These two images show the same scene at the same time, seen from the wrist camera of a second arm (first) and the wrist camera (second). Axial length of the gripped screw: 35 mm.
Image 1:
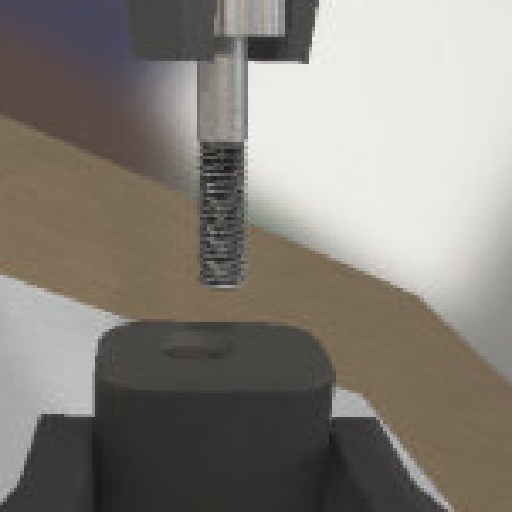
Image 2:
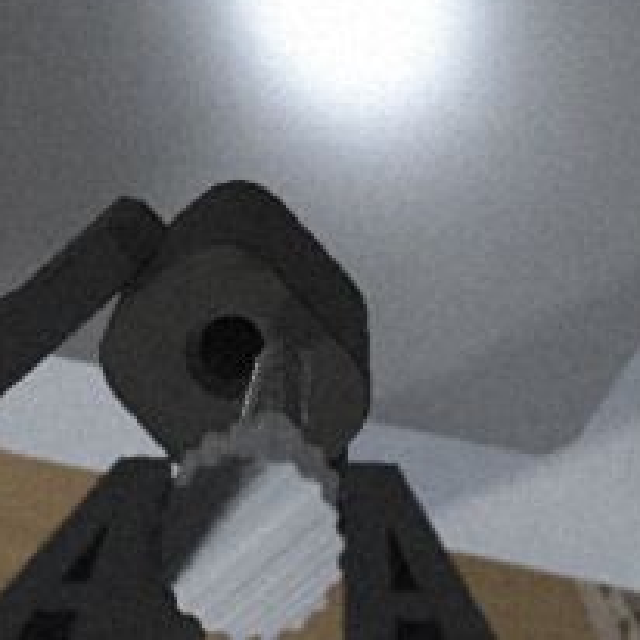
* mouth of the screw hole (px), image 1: [193, 345]
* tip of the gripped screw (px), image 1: [221, 283]
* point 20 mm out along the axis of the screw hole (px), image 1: [199, 175]
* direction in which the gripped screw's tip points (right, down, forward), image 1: [0.01, 0.99, 0.16]
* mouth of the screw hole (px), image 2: [230, 352]
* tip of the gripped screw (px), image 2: [284, 368]
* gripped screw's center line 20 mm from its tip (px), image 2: [266, 458]
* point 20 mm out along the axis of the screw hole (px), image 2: [212, 438]
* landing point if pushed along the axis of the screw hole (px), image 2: [287, 344]
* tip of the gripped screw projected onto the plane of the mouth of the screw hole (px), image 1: [218, 332]
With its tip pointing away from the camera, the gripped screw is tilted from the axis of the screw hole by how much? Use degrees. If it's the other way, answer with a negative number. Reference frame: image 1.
1
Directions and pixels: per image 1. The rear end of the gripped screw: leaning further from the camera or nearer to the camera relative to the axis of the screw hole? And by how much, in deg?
nearer, 1 degree
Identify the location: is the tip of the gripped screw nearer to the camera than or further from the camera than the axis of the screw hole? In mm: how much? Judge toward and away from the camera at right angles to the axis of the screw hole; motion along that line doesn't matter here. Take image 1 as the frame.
further, 5 mm
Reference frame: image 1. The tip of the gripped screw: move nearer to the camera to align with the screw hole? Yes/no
yes
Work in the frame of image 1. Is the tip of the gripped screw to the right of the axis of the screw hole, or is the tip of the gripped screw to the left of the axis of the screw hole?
right
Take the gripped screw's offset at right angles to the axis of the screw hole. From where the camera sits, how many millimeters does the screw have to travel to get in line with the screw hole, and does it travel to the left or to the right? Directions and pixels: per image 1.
3 mm, to the left
